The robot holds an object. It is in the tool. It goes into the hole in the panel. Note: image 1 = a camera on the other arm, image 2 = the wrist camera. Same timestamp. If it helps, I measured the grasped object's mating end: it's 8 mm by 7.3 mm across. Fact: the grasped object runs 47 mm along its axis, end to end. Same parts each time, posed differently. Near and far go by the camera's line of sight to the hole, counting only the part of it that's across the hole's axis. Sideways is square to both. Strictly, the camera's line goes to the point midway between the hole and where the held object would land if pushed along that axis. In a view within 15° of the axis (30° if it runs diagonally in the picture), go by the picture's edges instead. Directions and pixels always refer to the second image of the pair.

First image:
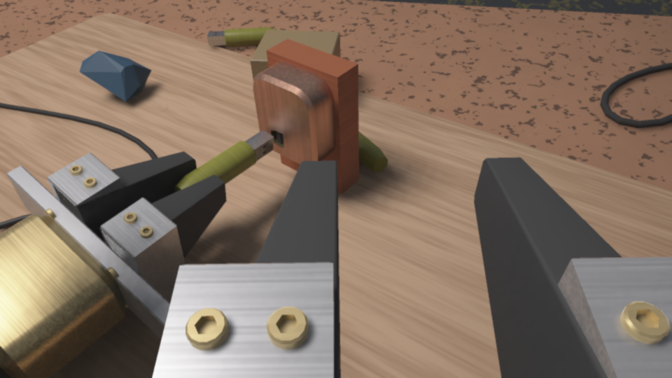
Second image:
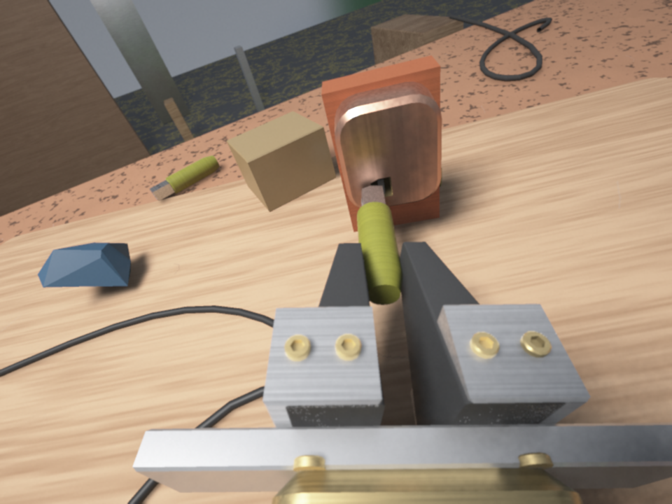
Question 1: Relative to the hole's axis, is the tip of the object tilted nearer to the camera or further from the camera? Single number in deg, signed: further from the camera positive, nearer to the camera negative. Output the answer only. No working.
0
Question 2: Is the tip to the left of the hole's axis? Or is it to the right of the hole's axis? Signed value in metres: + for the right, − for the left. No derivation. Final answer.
-0.0040
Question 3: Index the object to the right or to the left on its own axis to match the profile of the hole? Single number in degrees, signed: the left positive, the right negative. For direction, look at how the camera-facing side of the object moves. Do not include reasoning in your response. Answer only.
11
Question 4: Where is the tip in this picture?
(371, 194)

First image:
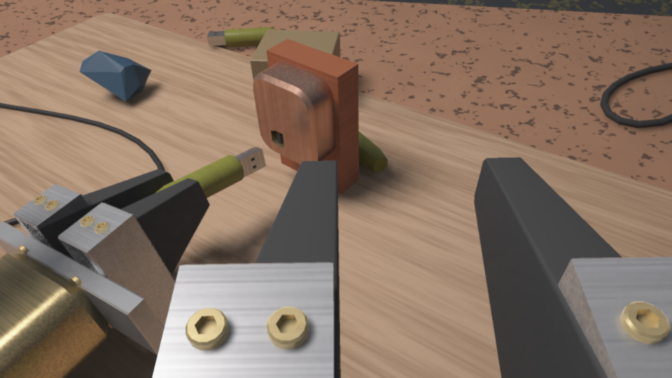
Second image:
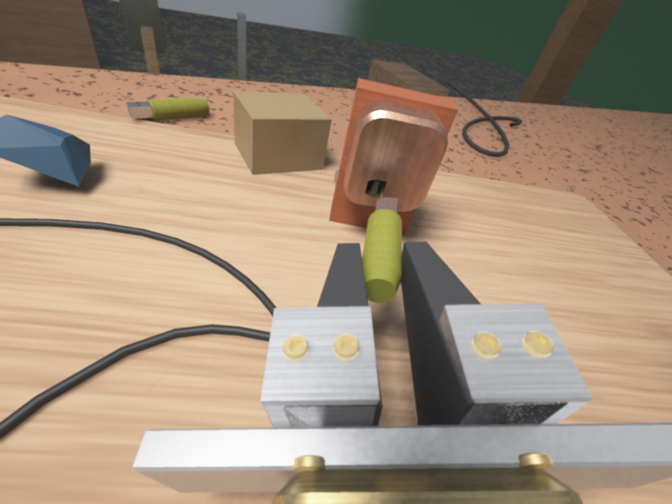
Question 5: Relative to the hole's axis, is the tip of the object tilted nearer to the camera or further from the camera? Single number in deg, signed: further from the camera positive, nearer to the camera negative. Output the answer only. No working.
6
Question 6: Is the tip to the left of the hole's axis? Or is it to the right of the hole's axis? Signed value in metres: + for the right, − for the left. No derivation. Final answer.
0.0038
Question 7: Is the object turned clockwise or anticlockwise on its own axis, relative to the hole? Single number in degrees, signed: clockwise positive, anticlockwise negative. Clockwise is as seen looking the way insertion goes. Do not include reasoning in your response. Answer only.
-11
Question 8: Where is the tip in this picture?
(386, 206)

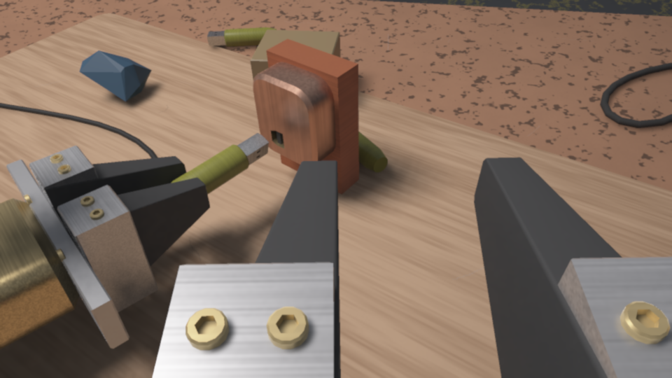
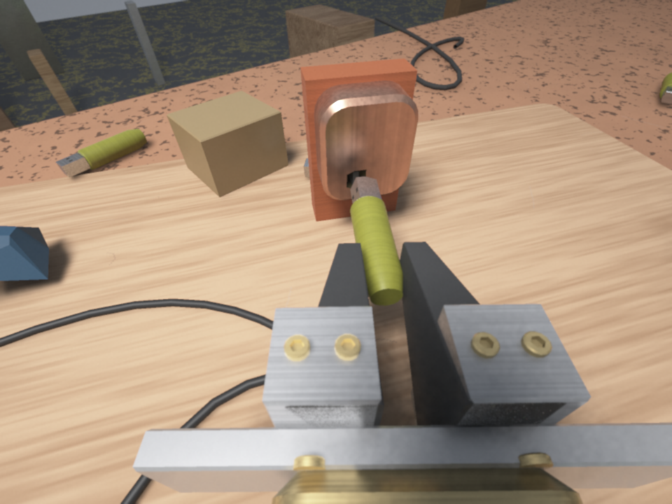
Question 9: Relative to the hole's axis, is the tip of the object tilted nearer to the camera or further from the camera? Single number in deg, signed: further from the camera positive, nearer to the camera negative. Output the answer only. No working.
-1
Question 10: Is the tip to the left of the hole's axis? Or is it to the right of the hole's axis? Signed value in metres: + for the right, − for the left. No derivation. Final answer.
0.0013
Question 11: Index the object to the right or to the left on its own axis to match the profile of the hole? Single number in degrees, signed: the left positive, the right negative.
20
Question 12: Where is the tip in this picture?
(362, 185)

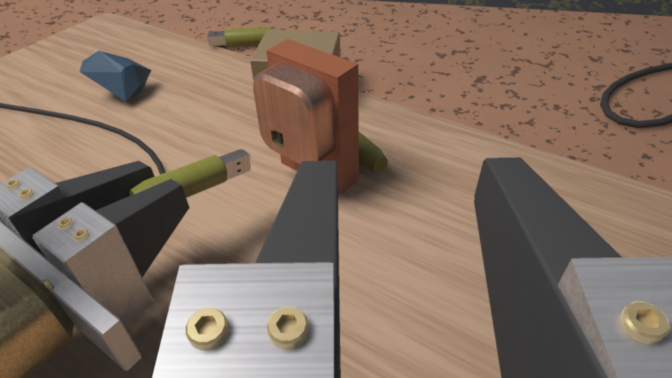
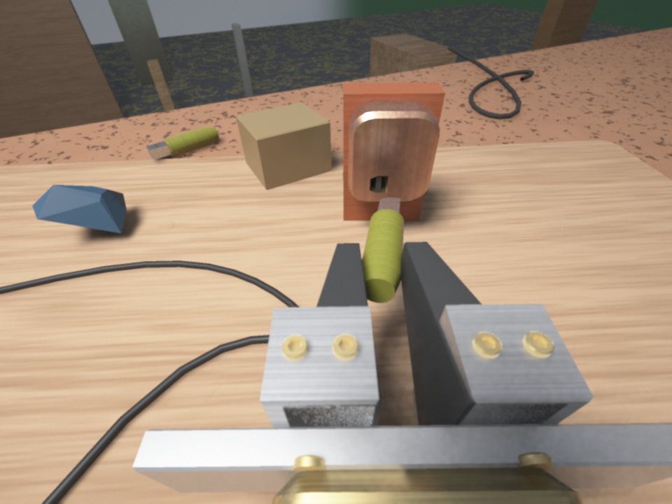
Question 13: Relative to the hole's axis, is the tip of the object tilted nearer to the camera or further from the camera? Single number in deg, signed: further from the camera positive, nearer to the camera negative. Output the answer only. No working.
9
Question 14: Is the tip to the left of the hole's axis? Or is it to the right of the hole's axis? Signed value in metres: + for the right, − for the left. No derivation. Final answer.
0.0029
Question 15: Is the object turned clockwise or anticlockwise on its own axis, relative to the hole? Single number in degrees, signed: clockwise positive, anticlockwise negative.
0
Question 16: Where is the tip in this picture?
(389, 206)

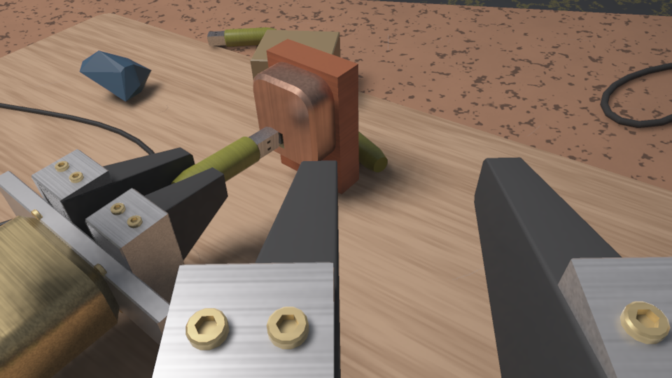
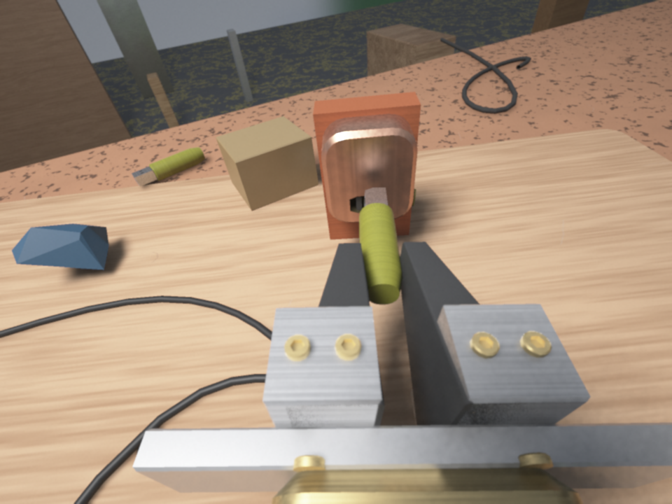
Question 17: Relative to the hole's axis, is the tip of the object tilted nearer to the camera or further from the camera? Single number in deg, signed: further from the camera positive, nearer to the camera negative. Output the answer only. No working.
2
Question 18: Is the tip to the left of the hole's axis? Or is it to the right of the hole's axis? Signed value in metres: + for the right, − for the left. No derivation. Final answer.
0.0062
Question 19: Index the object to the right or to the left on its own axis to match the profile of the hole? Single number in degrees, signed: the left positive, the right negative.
4
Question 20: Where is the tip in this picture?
(374, 196)
